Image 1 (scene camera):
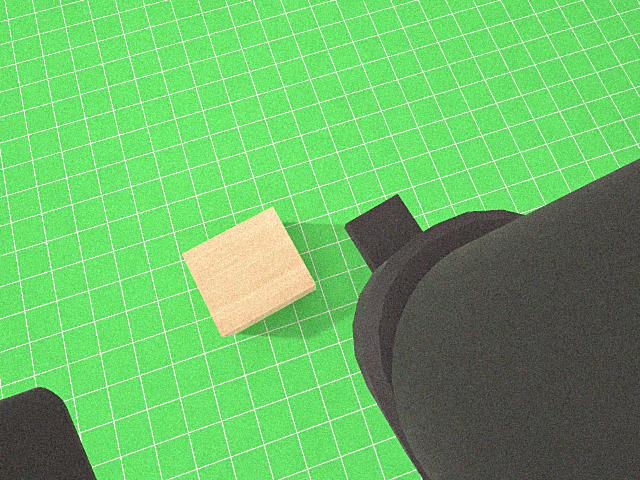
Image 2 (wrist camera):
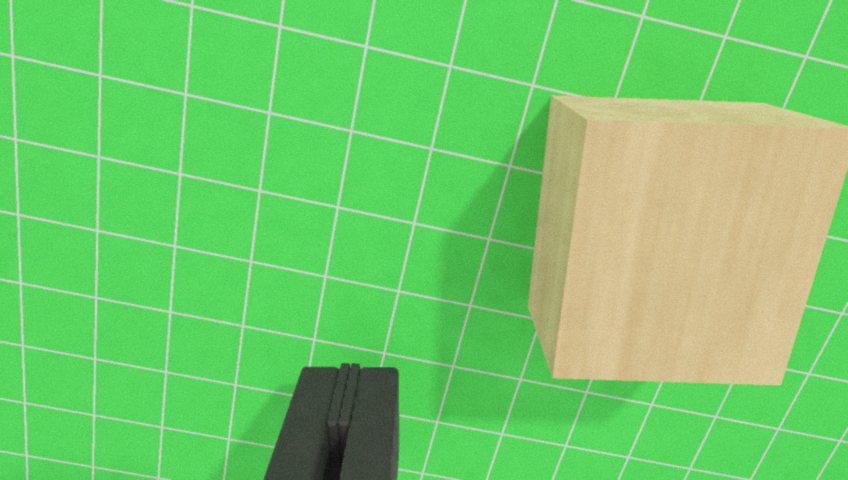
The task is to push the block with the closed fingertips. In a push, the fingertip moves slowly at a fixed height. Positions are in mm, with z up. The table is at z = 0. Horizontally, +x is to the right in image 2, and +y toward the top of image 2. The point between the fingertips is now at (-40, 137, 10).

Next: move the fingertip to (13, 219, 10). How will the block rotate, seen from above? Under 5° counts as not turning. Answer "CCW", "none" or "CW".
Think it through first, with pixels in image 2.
The push goes from (352, 404) to (631, 17).
In image 2, it goes mostly up.
The center of mass is at (661, 235). Projected to the push's height, it's at (653, 227).
The push's line passes left of the center of mass.
Pushing up, left of the center of mass, turns it clockwise.
Answer: CW

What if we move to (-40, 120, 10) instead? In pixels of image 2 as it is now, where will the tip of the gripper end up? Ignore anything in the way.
(355, 463)
